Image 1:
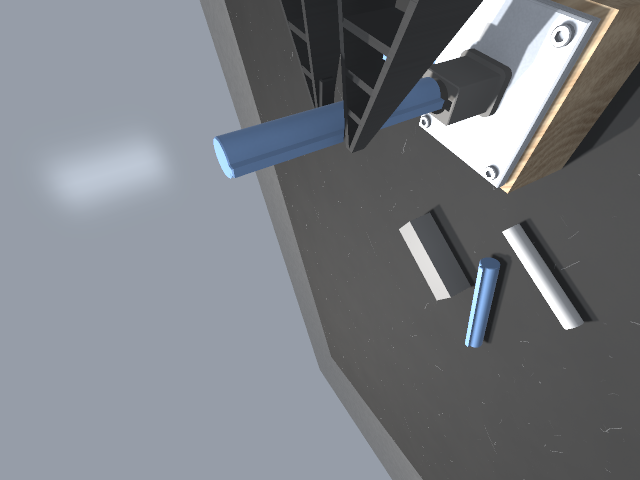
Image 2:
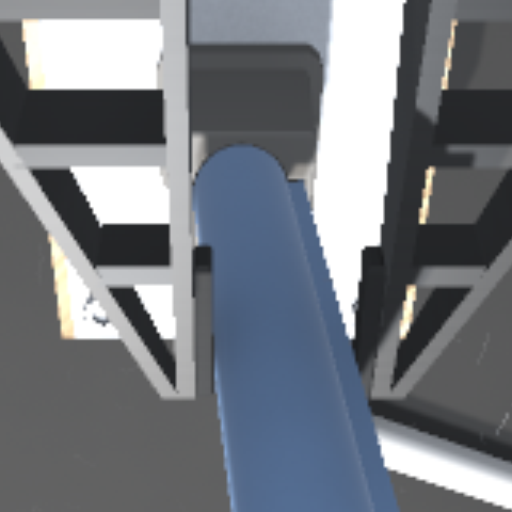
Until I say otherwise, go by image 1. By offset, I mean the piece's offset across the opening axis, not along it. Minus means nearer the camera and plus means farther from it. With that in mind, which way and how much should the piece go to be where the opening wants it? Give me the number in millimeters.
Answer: +1.0 mm
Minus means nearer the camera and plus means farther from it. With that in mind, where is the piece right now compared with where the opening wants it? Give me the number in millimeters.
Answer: -1.0 mm
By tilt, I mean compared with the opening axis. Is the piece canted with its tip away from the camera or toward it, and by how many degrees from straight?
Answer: Tip away from the camera, 5°
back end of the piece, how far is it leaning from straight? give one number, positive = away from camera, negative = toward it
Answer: -5°
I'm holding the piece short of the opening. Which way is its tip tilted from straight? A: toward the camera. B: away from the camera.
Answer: B
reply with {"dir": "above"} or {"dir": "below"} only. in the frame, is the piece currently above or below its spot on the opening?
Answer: {"dir": "above"}
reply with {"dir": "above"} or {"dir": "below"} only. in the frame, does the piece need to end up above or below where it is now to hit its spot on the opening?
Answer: {"dir": "below"}
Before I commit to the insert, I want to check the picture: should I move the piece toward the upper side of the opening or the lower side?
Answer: Move it toward the lower side in the picture.
